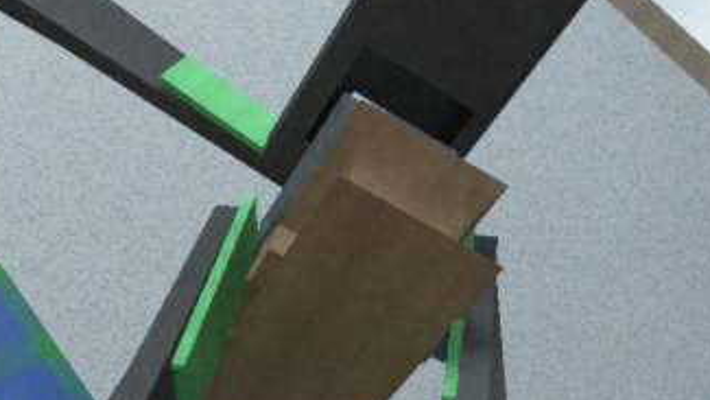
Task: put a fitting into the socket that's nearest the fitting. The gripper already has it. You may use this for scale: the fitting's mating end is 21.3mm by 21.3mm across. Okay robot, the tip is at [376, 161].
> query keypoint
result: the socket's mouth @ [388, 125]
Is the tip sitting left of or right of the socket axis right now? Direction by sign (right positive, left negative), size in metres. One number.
0.000
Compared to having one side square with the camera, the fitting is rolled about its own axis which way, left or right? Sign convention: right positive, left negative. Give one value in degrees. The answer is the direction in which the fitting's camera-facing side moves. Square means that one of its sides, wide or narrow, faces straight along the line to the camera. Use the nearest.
+18
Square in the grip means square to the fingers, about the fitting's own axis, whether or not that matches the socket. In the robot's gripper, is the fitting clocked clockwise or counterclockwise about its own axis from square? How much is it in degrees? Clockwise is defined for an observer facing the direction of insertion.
clockwise, 28°
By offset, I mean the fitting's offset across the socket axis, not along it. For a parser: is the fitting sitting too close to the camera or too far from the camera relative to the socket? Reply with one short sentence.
It is too far from the camera.
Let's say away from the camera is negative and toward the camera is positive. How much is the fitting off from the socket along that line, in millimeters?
-1 mm
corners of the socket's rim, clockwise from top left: [364, 43], [475, 111], [409, 199], [303, 138]
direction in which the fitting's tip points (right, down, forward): [0.08, -0.60, 0.79]
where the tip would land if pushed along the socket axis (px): [384, 130]
